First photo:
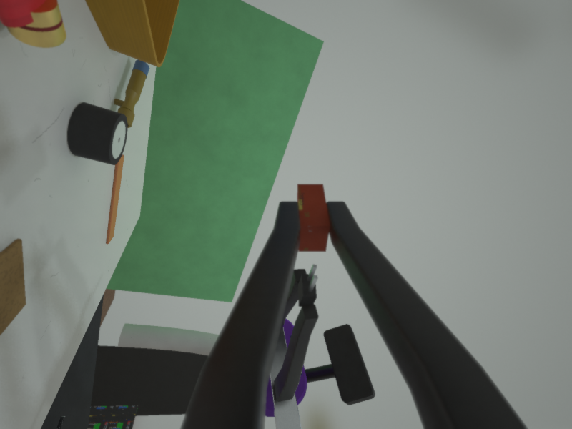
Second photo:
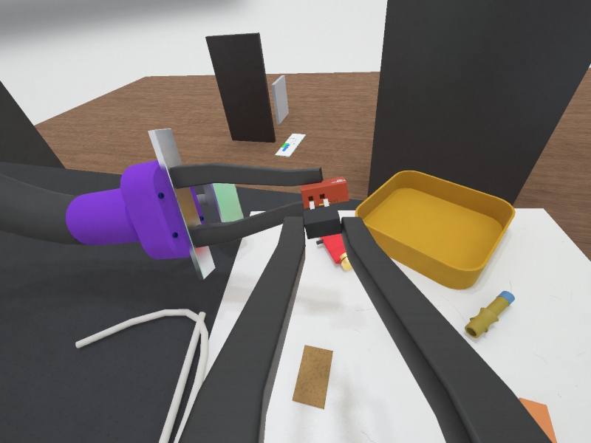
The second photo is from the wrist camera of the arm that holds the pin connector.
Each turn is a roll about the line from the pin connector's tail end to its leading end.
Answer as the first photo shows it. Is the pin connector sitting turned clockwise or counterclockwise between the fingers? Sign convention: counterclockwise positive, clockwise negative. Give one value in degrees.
-12

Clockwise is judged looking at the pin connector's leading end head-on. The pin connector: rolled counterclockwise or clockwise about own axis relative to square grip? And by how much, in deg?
Clockwise, 12°

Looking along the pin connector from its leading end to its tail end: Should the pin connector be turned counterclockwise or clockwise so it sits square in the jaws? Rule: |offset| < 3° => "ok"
Counterclockwise

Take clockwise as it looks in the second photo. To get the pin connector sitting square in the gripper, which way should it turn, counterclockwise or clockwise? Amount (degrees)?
Clockwise, 12°
